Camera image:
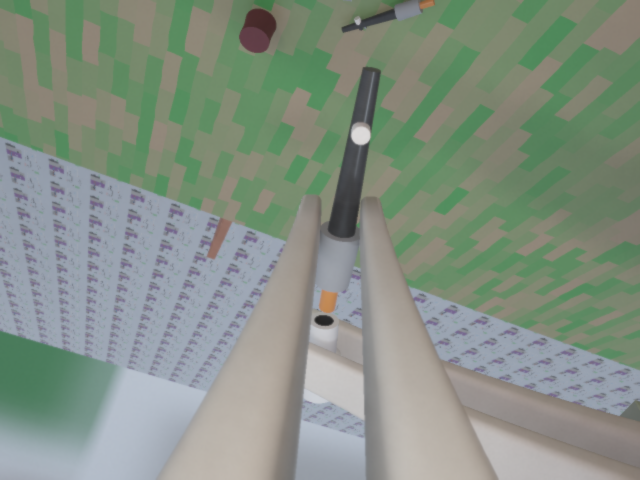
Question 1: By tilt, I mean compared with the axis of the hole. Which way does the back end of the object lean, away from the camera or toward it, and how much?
Toward the camera, 4 degrees.
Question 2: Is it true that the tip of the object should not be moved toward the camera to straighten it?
No
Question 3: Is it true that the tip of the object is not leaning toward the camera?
Yes
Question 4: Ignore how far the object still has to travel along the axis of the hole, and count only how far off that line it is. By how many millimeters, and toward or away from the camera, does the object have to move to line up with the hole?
1.5 mm toward the camera.
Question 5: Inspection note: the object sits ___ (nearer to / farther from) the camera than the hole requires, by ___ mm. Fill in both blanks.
Farther from, 1.5 mm
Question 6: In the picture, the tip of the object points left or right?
left
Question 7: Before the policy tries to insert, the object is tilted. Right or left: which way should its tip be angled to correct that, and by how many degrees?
Right, 4 degrees
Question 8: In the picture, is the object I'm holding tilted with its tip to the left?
Yes
